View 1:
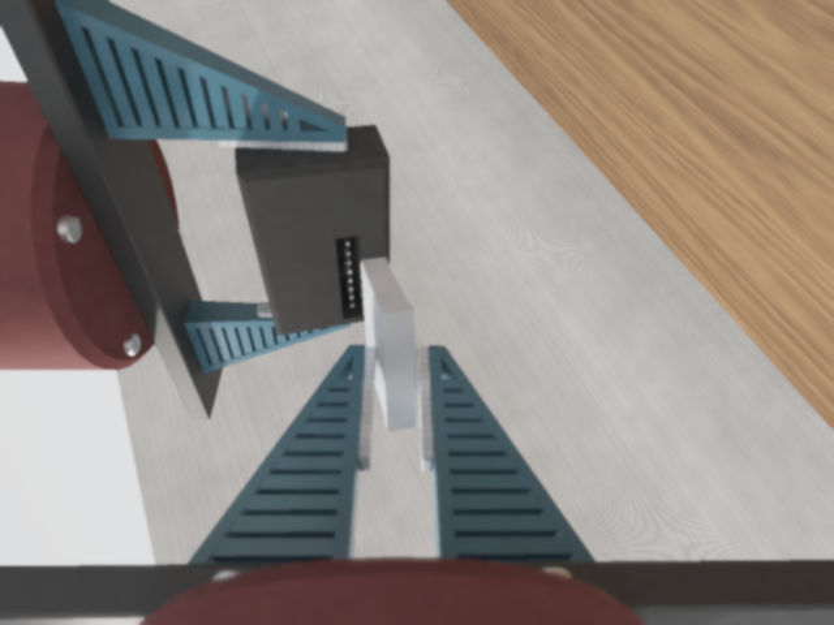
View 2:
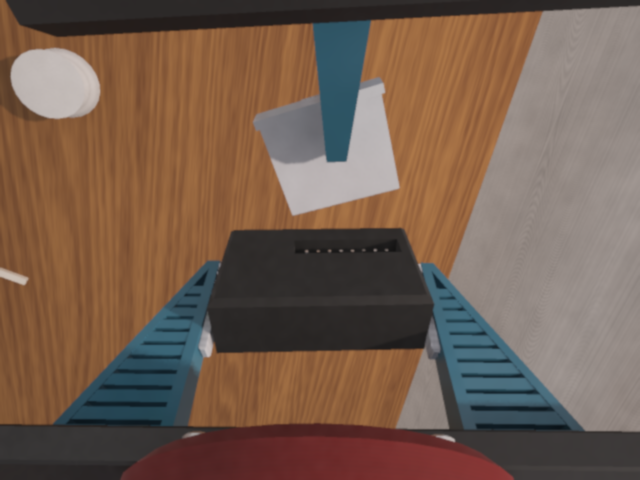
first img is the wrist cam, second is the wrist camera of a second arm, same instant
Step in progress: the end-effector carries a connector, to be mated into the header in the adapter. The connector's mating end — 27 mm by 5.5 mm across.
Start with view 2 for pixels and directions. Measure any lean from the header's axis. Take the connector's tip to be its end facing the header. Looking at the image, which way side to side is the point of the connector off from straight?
Right
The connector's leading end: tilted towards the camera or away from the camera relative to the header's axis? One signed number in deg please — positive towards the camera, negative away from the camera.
-2
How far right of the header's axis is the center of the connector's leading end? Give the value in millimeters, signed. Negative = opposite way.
-1.2
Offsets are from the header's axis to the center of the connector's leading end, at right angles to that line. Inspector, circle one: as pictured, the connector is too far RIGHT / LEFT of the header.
Left
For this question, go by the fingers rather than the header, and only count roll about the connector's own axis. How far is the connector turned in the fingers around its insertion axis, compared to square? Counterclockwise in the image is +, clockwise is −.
2°
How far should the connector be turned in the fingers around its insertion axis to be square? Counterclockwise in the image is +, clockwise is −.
-2°
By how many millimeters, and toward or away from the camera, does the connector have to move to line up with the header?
3.6 mm toward the camera.
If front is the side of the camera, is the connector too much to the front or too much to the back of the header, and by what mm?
Too much to the back, 3.6 mm.
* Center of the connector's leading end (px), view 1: [375, 311]
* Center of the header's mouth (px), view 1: [351, 280]
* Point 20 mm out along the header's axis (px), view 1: [366, 341]
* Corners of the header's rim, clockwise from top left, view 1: [335, 238], [361, 235], [365, 315], [343, 319]
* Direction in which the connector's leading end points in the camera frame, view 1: [-0.26, -0.50, 0.83]
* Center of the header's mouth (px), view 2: [347, 245]
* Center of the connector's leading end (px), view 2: [344, 197]
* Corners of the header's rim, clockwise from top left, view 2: [294, 240], [397, 238], [401, 251], [293, 253]
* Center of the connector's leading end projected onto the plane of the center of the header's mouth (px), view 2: [342, 238]
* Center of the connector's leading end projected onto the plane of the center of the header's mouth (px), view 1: [365, 276]
